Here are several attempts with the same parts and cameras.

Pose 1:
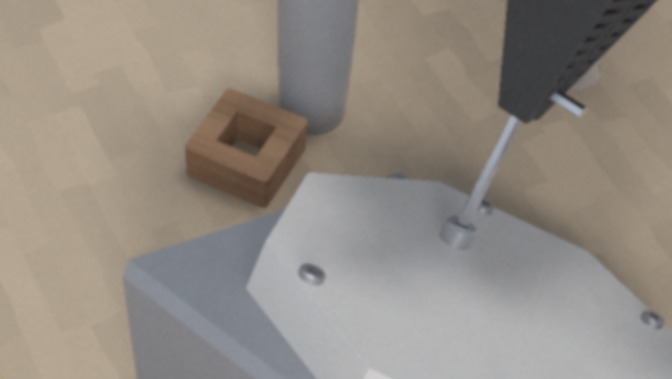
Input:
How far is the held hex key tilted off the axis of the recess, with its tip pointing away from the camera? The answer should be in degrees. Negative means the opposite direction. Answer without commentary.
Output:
0
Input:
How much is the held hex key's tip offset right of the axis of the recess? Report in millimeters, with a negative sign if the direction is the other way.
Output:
0
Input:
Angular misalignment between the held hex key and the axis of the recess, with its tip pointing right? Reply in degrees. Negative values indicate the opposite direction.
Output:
0
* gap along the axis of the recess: 0 mm

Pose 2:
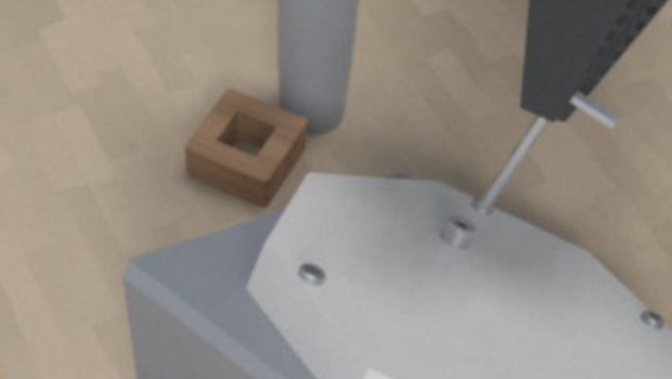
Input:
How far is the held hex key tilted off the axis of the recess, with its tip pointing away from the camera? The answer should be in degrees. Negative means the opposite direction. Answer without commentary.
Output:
17
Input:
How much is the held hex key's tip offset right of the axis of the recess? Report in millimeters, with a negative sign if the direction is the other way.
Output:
2
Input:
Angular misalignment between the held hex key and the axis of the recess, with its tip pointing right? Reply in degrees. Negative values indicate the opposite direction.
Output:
-6
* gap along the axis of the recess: 7 mm

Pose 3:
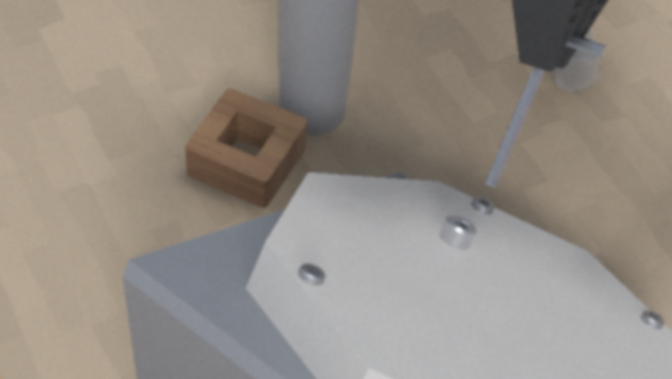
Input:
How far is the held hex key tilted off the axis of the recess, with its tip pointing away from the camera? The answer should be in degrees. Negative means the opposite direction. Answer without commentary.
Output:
-22
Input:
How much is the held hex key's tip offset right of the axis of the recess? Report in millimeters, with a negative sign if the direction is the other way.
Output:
2
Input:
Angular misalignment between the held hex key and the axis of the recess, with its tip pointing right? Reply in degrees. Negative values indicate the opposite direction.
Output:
4
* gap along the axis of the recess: 9 mm

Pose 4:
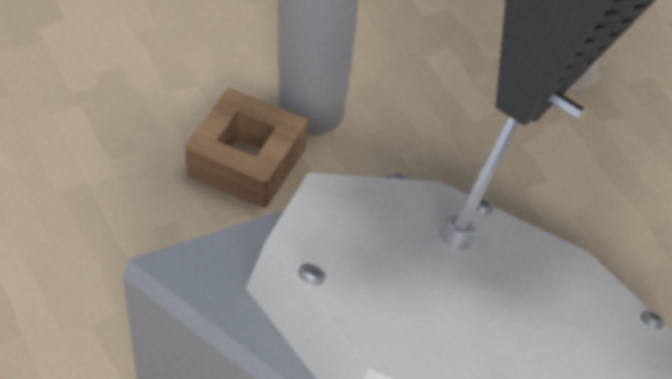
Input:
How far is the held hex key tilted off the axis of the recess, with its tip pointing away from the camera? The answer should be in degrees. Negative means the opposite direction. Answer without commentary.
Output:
0
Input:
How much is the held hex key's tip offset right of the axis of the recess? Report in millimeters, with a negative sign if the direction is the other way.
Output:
0
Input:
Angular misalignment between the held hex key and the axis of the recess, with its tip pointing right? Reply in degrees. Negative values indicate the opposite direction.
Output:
0
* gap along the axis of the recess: 1 mm

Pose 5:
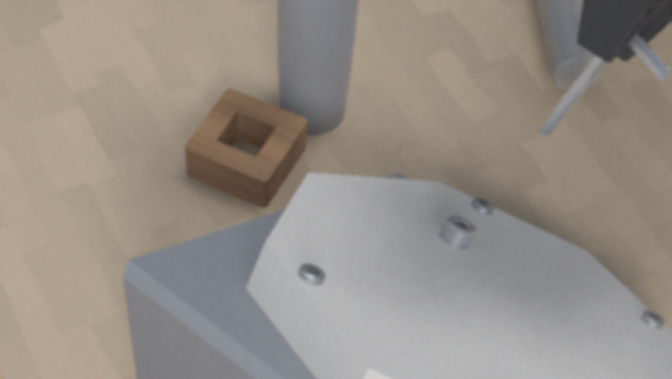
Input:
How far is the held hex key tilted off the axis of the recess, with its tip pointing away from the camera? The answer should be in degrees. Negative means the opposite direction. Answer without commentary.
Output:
30
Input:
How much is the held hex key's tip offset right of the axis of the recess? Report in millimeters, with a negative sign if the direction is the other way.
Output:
7
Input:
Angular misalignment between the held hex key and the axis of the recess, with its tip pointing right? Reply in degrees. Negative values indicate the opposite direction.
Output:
-7
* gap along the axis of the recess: 28 mm

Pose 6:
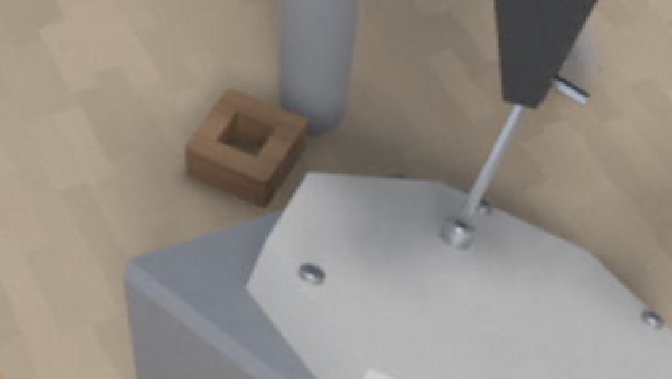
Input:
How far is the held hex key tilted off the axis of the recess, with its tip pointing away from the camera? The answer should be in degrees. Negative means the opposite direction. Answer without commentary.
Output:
-1
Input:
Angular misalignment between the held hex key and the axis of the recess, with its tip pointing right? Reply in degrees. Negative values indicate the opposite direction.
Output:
0
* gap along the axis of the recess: 2 mm

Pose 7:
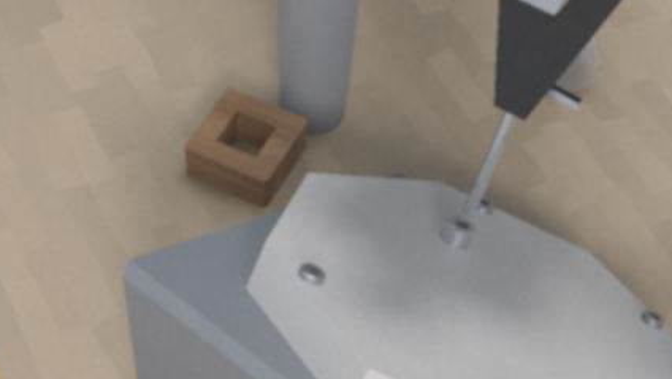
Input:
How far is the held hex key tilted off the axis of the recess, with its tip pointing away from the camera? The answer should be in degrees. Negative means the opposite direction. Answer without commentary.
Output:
8
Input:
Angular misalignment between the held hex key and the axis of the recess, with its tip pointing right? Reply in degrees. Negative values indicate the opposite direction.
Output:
3
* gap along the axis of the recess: 2 mm

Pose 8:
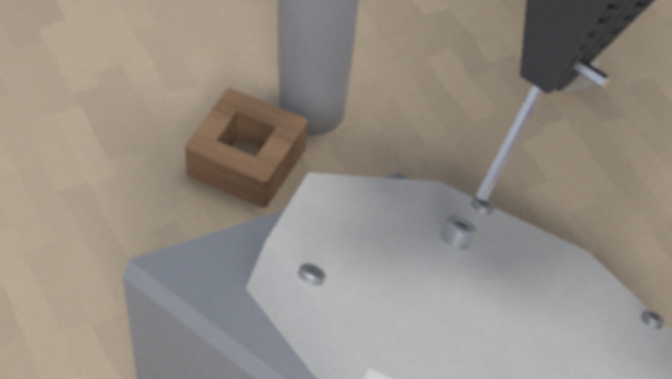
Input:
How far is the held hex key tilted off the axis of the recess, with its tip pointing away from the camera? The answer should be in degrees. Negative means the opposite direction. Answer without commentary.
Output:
-2
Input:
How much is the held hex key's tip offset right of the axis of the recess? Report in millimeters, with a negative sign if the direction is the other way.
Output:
1
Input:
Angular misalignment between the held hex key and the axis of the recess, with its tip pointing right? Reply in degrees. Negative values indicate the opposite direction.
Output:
-1
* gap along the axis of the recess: 8 mm
